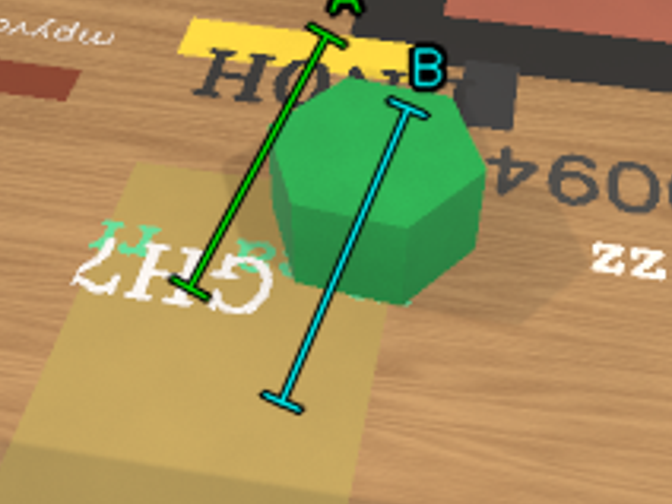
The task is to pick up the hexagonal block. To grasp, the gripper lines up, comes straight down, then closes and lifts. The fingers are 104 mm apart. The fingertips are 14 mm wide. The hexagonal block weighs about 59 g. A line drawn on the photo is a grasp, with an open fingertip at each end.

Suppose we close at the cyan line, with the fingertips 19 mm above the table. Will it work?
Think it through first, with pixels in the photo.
Open fingertips: (281, 402) and (407, 108)
Way in: clear.
The fingers overlap it by 11 mm from their tips.
Width at the pads: 49 mm
Once gripped, the pads press on it head-on.
Weight: about 59 g
Center of mass: (373, 188), 1 mm horizontally from the middle of where it's gripped
The pads can hold that.
Answer: Yes.
